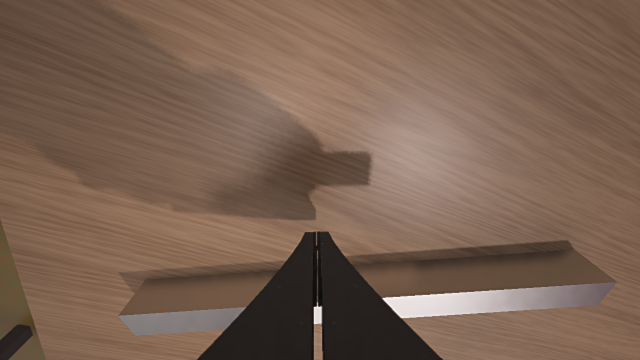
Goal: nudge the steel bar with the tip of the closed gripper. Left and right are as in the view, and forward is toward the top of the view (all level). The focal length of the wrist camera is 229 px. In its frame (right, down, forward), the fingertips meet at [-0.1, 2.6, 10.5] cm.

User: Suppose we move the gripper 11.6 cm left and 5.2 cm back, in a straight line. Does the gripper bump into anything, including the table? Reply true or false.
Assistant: true
